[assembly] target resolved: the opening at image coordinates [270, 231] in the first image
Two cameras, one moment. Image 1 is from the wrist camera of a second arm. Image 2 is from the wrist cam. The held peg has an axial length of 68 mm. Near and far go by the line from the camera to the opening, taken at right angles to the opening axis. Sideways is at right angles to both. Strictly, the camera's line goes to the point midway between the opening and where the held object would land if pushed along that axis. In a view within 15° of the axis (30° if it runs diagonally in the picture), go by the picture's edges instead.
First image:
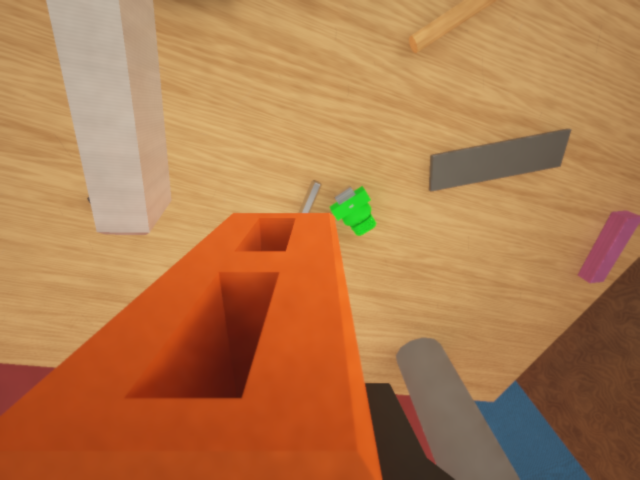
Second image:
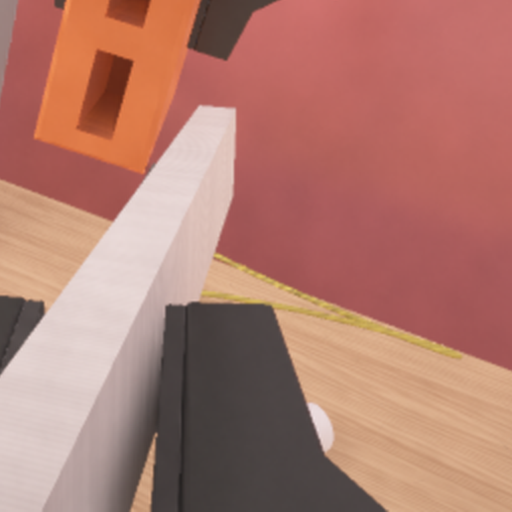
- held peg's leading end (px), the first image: (141, 217)
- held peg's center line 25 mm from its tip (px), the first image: (112, 18)
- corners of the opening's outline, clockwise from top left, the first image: (259, 218), (295, 218), (285, 251), (234, 251)
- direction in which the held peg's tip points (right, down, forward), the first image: [-0.13, 0.90, 0.41]
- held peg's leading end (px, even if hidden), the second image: (216, 149)
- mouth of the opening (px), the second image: (104, 95)
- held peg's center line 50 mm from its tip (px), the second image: (106, 377)
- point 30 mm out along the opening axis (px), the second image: (36, 187)
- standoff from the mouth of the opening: 1.6 mm
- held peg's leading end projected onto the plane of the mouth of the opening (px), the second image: (217, 144)
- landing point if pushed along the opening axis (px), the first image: (143, 227)
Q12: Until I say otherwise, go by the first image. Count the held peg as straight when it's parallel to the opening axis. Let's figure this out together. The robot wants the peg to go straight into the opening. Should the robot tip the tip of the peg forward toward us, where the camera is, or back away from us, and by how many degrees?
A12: Forward toward us, 6 degrees.
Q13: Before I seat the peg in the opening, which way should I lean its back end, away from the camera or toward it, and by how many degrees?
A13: Away from the camera, by 6 degrees.
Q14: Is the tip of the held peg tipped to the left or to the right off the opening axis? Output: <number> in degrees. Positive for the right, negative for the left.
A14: -5
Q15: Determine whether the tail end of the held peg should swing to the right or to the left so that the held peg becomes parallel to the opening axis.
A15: left
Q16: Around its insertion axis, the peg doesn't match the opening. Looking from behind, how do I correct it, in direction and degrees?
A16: Clockwise by 16°
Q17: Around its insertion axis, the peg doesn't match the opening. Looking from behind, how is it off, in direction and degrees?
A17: Counter-clockwise by 16°
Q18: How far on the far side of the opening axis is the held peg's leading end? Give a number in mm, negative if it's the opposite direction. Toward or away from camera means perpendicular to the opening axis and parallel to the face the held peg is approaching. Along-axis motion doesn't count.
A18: 10.2
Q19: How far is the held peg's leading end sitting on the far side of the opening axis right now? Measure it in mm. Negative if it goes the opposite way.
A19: 10.2
